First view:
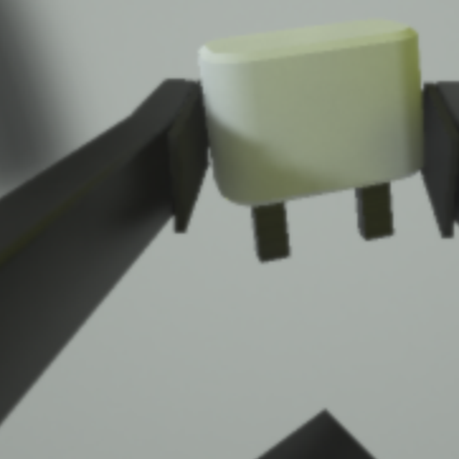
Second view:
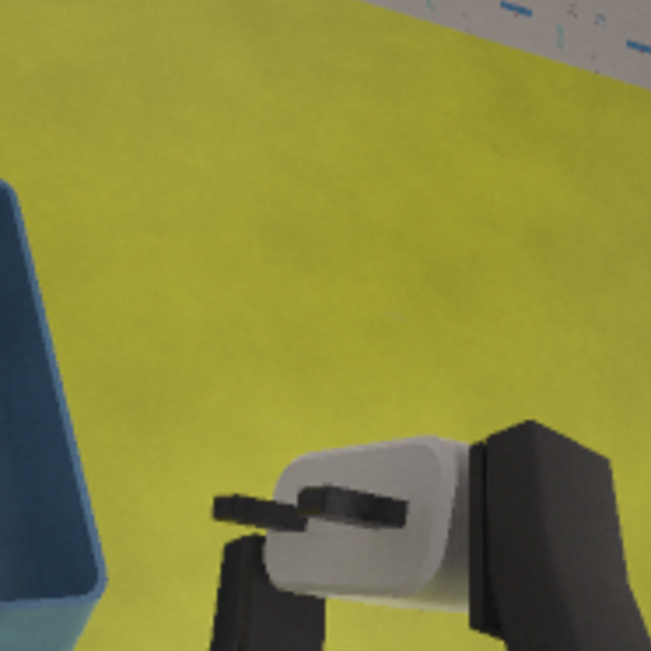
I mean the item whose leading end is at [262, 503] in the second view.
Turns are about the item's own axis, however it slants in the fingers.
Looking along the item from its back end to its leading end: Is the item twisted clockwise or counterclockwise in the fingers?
Counterclockwise
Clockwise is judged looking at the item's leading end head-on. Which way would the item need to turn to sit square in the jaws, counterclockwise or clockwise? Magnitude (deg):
Counterclockwise, 17°
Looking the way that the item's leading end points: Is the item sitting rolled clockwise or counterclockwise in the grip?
Counterclockwise
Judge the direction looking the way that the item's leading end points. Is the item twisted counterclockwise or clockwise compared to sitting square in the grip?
Counterclockwise
